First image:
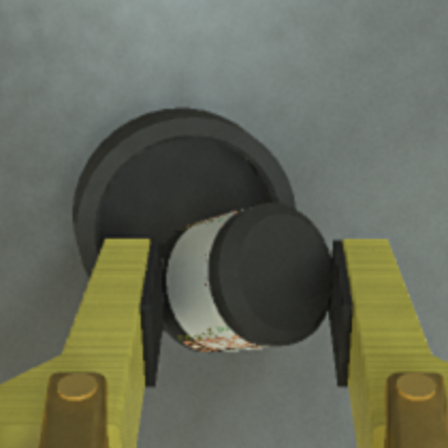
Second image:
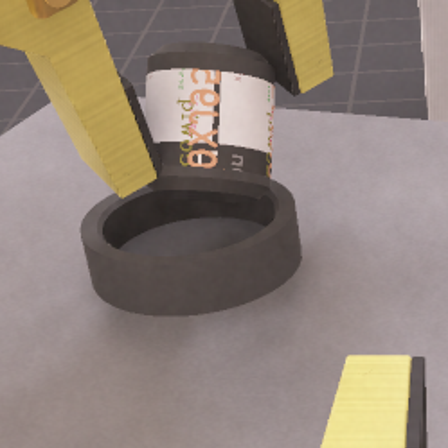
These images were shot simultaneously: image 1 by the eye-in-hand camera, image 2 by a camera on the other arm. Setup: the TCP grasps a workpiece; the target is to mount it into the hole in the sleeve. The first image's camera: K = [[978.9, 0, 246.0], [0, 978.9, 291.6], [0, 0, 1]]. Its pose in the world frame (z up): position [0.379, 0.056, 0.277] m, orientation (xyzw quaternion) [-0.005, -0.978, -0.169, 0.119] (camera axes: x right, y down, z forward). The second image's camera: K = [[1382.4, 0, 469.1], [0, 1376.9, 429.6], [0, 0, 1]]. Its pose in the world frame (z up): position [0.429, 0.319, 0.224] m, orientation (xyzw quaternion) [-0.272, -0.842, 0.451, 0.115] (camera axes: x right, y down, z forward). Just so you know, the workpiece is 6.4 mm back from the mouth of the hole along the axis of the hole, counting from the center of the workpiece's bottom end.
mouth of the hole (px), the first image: (189, 229)
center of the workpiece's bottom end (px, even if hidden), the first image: (199, 289)
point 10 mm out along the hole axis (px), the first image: (201, 246)
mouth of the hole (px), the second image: (188, 214)
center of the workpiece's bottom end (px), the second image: (206, 196)
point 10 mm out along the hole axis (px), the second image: (179, 162)
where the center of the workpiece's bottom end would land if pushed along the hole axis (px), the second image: (212, 230)
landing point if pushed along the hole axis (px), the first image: (192, 277)
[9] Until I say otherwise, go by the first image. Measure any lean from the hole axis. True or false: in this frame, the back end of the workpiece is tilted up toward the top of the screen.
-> True
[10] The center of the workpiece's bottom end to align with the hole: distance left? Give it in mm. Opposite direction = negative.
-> 0.3
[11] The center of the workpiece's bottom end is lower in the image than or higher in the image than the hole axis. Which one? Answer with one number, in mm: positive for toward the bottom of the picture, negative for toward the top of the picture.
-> 8.6
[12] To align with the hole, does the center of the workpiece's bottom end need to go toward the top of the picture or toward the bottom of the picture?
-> up
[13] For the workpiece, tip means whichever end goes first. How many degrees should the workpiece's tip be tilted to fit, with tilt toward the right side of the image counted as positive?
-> 22.6°
